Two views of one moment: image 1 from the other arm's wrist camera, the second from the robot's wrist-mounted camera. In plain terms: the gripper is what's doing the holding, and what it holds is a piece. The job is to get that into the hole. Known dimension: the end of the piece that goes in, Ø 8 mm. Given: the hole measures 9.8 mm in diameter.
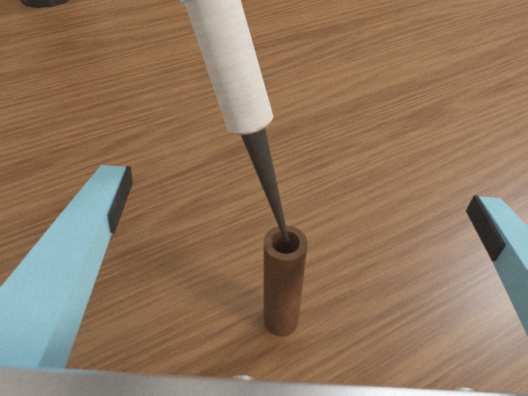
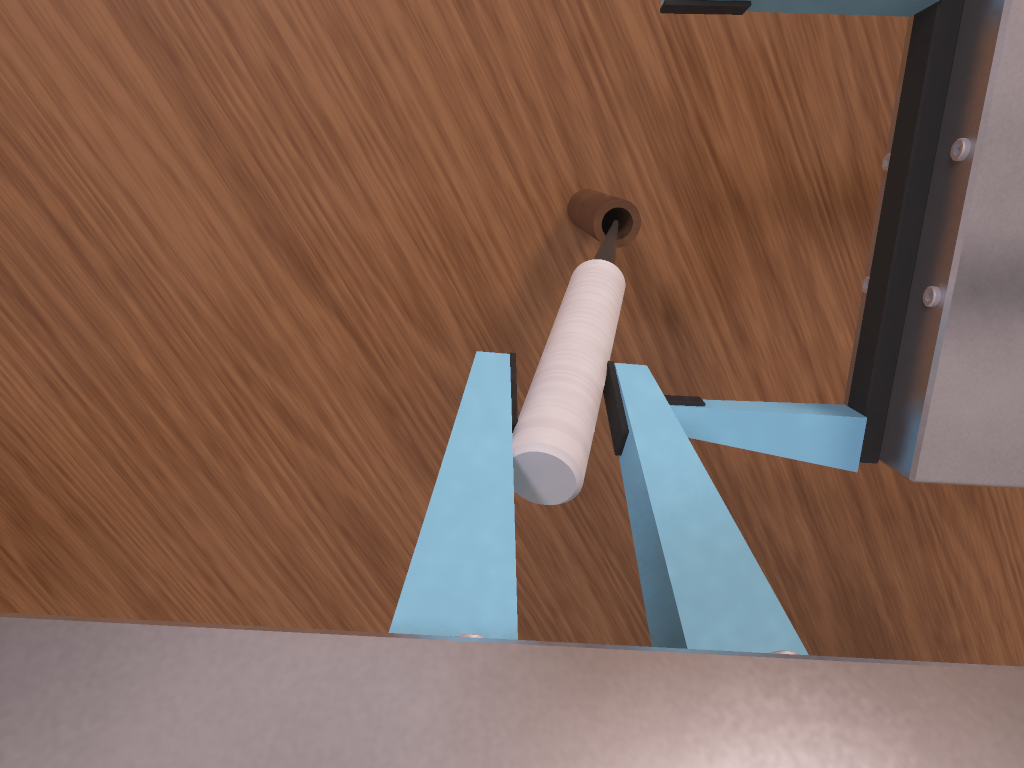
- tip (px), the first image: (286, 240)
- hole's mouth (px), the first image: (285, 242)
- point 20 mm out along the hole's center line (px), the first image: (287, 201)
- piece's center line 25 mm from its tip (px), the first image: (266, 175)
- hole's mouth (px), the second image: (617, 223)
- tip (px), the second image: (615, 222)
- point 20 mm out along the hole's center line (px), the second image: (633, 231)
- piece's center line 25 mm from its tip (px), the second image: (606, 255)
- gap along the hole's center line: 0.5 mm
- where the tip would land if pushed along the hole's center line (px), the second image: (615, 222)
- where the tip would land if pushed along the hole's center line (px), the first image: (286, 240)
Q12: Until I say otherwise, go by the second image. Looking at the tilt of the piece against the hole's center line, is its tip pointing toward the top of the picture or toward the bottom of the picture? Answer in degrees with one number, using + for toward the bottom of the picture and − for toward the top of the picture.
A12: -15.3
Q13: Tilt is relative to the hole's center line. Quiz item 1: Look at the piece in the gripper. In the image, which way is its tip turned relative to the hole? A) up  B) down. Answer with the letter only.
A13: A
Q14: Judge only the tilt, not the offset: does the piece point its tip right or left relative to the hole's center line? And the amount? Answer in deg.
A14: 17.4° right
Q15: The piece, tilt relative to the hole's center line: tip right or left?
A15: right
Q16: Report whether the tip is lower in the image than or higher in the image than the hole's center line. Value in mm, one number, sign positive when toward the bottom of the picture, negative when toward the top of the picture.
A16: -0.4
